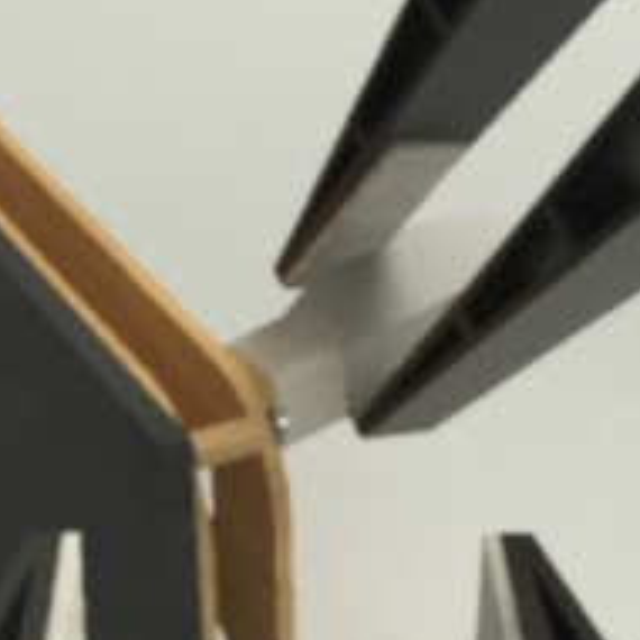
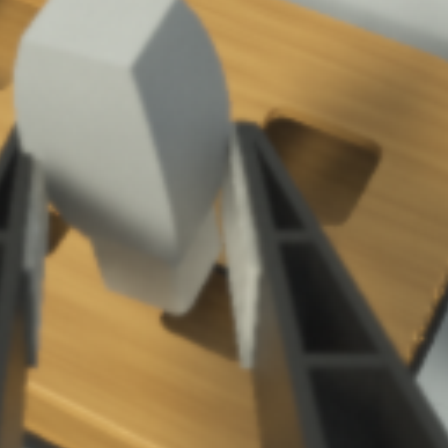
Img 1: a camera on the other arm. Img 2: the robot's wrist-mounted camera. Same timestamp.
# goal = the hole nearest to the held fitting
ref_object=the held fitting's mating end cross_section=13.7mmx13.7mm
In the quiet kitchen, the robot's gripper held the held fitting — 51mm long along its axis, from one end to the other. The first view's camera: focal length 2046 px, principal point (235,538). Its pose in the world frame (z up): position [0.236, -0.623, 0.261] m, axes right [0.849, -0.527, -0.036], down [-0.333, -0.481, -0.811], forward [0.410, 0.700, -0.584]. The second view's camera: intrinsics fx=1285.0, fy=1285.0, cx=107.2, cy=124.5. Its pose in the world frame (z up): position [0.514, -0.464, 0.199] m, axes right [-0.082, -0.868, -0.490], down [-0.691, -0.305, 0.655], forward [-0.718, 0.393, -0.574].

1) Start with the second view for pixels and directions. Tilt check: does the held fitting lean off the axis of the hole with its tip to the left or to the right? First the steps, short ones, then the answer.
Tip at (163,266)
50 mm back along its center line: (101,21)
If it were straight, that would be at (177,12)
The difference has a component of 74.9 px to the left
At about 8.81 px/mm, that's 74.9 / 8.81 = 8.5 mm
Its back end leans asin(8.5 / 50) = 10° that way, so its tip points to the right
Answer: right
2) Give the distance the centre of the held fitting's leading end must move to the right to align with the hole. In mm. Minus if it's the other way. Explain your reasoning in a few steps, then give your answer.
Tip at (163,266), hole at (220,308)
Gap along the axis ≈ 11.4 mm
Pushed straight in, it lands at (160,310)
Its miss has a component of 59.8 px to the left
Scale that way ≈ 6.72 px/mm
Offset = 59.8 / 6.72 = 8.9 mm
Answer: 8.9
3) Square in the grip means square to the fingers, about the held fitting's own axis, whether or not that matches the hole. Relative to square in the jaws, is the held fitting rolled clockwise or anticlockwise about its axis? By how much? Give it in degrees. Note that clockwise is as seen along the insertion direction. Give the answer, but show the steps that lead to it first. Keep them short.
Across its tip, its midline runs from (123,252) to (204,280)
Square in the fingers, that would run from (118,270) to (208,262)
So it's rolled about 28° clockwise
Answer: clockwise, 28°
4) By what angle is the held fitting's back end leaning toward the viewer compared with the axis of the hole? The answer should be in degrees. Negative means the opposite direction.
2
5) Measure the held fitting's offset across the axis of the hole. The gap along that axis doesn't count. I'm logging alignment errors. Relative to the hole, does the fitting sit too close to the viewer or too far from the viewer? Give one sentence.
It sits too close to the viewer.
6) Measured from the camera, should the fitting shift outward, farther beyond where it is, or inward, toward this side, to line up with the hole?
Outward
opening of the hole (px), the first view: (206,471)
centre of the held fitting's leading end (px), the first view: (252,397)
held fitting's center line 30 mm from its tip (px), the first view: (413,317)
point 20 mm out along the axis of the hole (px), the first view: (329,433)
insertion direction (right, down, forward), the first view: [-0.90, 0.29, -0.34]
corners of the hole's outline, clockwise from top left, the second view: (198,254), (285,293), (244,367), (154,324)
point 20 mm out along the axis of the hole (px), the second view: (230,228)
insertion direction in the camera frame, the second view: [0.00, 0.66, 0.75]
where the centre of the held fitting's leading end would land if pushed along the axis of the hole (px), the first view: (181,418)
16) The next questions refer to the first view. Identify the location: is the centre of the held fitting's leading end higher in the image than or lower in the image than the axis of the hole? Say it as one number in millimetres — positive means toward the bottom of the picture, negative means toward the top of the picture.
-8.3
